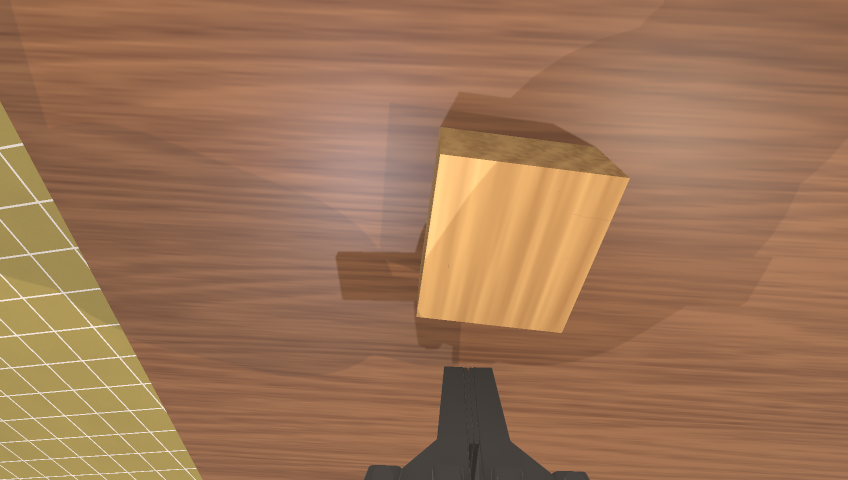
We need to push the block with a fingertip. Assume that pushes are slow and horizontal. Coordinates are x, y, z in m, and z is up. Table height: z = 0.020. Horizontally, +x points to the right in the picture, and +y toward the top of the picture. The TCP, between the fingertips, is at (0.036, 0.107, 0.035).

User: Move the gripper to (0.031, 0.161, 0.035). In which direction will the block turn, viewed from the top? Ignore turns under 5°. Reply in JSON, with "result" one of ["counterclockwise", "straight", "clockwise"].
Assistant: {"result": "clockwise"}

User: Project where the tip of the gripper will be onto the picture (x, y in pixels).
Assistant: (459, 247)

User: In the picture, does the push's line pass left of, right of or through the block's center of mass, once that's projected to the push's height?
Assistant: Left of it

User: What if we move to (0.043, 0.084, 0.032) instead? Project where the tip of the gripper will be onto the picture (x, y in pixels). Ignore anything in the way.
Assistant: (482, 425)

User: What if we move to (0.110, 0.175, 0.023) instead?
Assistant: (790, 177)

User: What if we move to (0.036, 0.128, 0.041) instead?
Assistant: (472, 362)
